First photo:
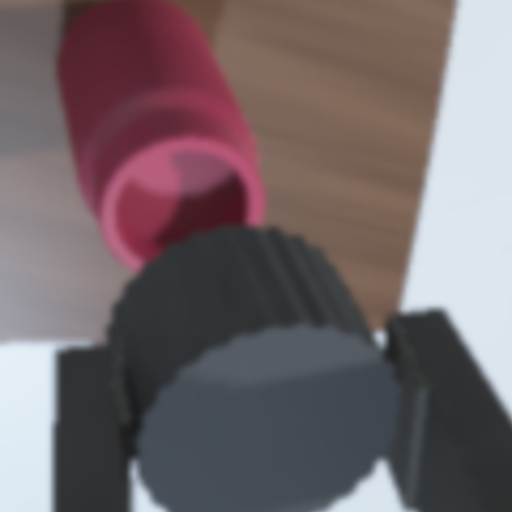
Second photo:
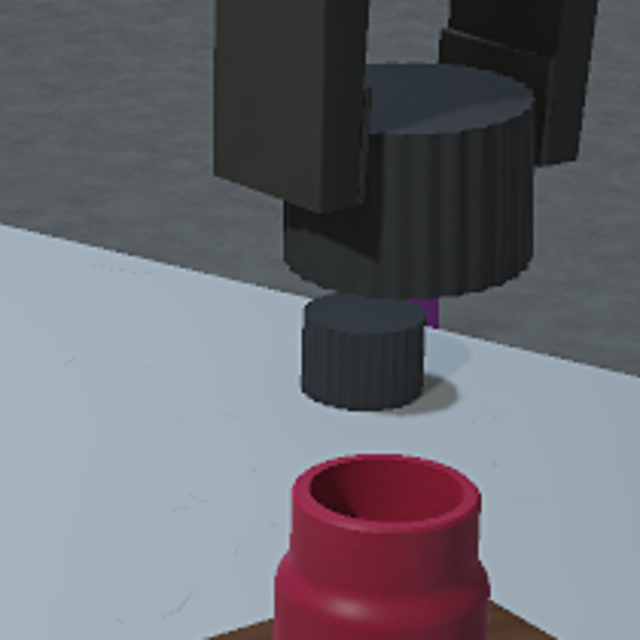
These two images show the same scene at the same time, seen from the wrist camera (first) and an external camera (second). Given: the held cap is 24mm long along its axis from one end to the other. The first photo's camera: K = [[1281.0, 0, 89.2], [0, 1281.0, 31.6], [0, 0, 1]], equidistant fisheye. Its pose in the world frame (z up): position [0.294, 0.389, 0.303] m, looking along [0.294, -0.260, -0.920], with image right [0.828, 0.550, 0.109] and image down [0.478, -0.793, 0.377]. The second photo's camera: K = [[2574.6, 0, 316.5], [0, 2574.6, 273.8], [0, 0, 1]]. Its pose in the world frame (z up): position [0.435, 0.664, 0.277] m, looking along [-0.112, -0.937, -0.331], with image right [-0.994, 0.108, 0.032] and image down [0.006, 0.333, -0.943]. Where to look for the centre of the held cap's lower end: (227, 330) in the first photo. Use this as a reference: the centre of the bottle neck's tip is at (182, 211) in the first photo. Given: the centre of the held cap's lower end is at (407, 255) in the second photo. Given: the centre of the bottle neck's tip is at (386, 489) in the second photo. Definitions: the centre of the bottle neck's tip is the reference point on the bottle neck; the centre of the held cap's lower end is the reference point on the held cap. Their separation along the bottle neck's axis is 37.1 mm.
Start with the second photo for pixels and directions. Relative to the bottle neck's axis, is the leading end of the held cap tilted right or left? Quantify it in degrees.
right, 2°
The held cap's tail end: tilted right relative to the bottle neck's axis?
no
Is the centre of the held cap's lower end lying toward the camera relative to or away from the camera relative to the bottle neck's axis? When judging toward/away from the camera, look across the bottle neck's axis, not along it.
toward
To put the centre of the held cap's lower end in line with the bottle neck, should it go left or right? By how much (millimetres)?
left, 2 mm
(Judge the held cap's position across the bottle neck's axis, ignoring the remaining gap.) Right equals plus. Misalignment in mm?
2 mm
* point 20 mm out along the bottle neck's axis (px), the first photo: (205, 276)
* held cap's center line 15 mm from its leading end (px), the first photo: (254, 396)
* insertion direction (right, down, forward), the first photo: [-0.11, -0.38, 0.92]
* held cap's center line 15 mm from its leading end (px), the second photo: (407, 155)
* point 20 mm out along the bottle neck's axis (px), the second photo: (392, 363)
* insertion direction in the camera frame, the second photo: [-0.03, 0.94, 0.33]
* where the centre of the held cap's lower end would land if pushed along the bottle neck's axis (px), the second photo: (396, 494)
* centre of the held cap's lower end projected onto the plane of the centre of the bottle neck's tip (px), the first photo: (182, 200)
